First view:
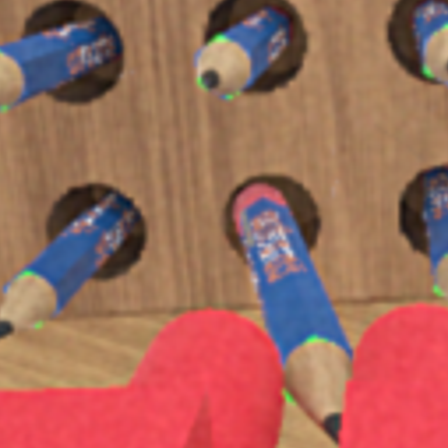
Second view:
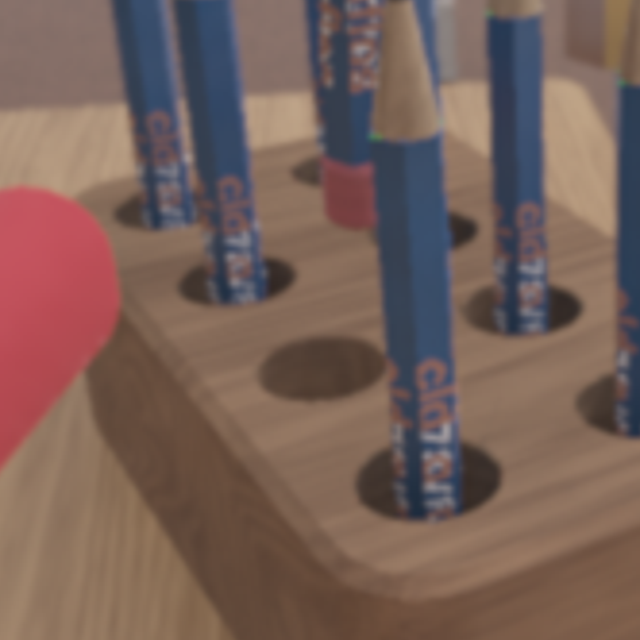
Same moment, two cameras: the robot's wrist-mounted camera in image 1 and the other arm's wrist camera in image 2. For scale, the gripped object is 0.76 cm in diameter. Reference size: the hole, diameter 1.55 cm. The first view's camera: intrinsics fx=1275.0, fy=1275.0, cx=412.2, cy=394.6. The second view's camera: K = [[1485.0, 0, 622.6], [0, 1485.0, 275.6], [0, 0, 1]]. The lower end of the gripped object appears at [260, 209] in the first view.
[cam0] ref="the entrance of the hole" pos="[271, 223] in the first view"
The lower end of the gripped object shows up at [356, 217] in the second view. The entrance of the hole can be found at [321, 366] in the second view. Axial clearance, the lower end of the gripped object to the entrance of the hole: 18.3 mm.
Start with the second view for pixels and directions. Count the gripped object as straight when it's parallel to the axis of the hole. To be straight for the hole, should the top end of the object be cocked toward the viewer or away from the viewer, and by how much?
Away from the viewer, 9.1°

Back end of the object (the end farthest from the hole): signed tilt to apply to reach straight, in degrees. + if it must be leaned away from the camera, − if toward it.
9.1°

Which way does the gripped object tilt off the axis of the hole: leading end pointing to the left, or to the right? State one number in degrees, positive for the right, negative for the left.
-2.8

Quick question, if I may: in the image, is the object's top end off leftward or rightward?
It is off 2.8° rightward.

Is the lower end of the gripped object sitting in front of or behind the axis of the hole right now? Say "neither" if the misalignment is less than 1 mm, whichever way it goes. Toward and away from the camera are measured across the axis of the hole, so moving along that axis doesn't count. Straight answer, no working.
behind

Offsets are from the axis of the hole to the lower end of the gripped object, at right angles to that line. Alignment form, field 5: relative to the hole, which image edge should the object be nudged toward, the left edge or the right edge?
Left edge

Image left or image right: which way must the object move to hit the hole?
Image left
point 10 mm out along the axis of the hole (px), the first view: [266, 237]
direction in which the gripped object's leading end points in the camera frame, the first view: [-0.18, -0.34, 0.92]
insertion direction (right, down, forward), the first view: [-0.02, -0.34, 0.94]
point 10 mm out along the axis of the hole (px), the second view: [314, 292]
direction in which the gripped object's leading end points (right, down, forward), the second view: [-0.09, 0.82, 0.57]
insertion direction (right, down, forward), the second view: [-0.01, 0.89, 0.45]
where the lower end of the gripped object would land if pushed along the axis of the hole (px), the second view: [368, 354]
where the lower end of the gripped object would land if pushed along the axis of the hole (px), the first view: [271, 186]
